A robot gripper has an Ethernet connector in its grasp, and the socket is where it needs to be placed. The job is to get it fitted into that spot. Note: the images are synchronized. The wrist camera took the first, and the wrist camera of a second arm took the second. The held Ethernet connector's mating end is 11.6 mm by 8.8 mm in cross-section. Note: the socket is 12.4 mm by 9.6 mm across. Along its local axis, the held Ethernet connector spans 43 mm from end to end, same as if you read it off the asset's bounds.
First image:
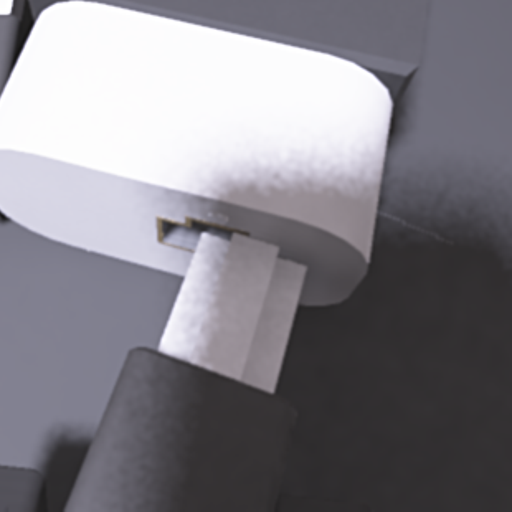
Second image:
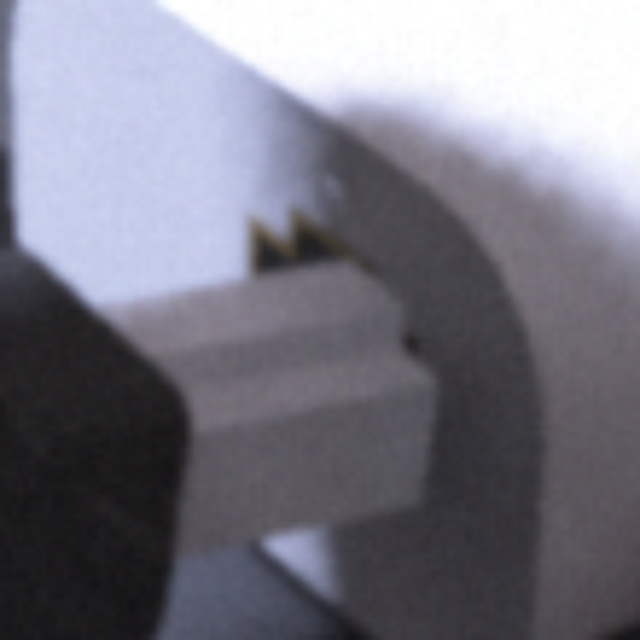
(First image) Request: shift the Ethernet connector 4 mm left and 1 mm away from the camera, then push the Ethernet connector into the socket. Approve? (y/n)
No. Tilt the Ethernet connector's rear end 4° right and 8° away from the camera, pivoting on its leading end. Then make that move, and slide it straight in.
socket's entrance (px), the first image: (214, 245)
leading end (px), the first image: (251, 261)
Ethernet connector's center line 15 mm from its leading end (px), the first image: (209, 391)
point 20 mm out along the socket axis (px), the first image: (165, 429)
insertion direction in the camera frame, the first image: [0.27, -0.83, 0.48]
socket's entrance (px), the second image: (328, 349)
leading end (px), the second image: (366, 384)
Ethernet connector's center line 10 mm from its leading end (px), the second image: (187, 420)
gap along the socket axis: 1 mm
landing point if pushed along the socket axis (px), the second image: (383, 376)
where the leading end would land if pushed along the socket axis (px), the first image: (253, 252)
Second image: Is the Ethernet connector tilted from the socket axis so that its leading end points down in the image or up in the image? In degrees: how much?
9° down
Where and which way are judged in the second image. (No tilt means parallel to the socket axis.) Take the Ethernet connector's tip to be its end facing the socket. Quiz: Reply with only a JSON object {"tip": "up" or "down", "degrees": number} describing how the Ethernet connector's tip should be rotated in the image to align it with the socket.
{"tip": "up", "degrees": 9}
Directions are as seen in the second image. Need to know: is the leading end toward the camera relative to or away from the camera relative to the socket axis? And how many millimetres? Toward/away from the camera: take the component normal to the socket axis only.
4 mm toward
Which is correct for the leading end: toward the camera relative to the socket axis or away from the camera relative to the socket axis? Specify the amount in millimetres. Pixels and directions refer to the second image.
4 mm toward
